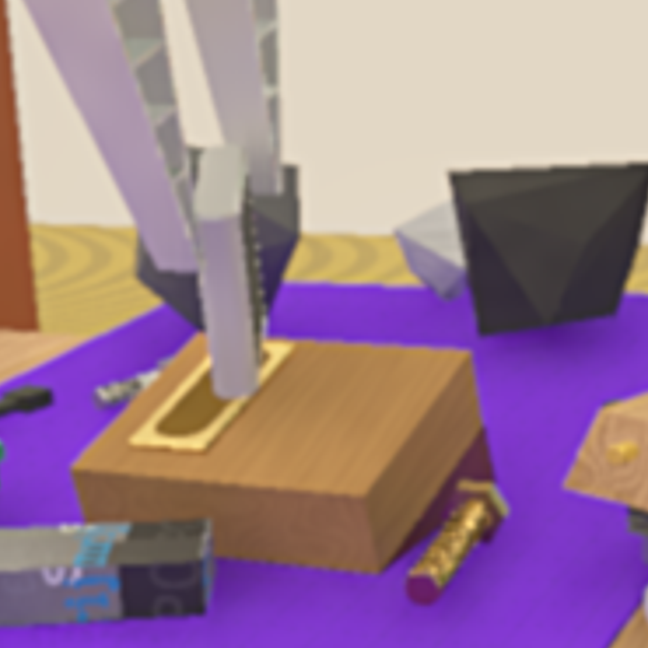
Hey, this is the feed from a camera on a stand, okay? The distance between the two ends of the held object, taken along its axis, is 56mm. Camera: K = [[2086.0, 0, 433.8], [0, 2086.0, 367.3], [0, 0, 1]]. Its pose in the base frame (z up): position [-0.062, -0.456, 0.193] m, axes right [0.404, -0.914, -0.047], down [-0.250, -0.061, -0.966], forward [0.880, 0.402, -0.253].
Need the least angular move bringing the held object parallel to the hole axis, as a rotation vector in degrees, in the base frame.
[-5, 0, -1]
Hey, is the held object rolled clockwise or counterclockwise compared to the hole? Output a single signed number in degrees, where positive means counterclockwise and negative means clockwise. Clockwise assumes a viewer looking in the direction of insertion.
23
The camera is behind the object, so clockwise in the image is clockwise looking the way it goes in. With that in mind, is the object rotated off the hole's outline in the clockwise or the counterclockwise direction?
It's rotated off in the counterclockwise direction.
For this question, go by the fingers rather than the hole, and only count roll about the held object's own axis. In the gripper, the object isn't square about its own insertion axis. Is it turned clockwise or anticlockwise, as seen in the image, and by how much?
anticlockwise, 23°
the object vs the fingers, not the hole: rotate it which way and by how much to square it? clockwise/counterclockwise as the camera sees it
clockwise, 23°
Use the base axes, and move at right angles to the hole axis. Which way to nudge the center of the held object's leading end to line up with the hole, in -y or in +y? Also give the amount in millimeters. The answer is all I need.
11.6 mm +y
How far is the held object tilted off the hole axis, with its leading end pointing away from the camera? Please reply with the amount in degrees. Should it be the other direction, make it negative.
3
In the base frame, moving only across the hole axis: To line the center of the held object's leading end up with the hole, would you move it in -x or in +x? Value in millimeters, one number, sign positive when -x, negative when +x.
-0.3
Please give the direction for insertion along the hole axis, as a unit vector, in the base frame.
[0.26, 0.00, -0.96]
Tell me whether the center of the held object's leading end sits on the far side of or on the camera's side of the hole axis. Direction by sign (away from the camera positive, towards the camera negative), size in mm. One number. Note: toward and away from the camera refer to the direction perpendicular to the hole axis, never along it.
-6.7
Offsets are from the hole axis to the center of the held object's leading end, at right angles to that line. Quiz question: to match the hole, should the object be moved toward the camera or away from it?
Away from it
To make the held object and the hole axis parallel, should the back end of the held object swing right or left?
Left
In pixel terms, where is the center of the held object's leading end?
[240, 358]
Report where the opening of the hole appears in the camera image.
[214, 391]
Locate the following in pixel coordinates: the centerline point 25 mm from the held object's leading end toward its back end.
[231, 280]
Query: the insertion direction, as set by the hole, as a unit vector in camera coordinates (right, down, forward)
[0.15, 0.87, 0.48]
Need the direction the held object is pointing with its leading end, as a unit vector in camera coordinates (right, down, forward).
[0.06, 0.86, 0.51]
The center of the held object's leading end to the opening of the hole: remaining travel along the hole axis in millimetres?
11.8 mm
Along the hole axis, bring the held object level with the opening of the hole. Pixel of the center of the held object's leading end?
[249, 394]
